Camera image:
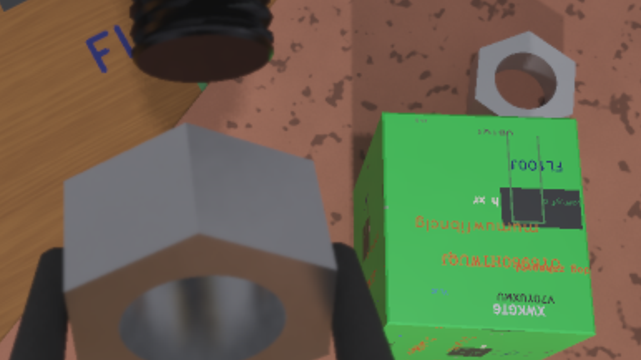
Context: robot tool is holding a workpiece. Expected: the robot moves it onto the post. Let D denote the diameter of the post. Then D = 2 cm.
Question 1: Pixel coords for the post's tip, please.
(203, 60)

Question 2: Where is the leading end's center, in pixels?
(190, 214)

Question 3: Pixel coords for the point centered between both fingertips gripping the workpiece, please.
(196, 254)

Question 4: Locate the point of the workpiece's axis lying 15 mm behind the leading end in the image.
(201, 310)

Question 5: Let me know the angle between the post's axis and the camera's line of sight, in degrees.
69°

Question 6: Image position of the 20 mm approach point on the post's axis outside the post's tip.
(210, 205)

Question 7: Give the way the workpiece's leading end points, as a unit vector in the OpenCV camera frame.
[-0.05, -0.67, 0.74]

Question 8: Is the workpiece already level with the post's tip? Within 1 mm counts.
No

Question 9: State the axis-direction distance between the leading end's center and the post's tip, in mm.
19.7 mm

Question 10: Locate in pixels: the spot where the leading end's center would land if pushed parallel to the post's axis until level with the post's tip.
(184, 75)

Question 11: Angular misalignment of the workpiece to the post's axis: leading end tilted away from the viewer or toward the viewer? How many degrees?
Away, 24°

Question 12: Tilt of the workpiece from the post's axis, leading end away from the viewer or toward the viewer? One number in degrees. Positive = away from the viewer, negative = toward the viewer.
24

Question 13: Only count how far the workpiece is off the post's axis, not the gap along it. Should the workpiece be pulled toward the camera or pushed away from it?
pulled

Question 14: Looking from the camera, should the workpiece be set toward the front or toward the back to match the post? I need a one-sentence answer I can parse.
It should be set toward the front.

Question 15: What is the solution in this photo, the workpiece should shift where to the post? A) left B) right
B

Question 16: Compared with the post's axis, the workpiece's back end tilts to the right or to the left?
Right

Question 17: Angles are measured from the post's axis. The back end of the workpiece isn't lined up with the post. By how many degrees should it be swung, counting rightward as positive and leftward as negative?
-3°
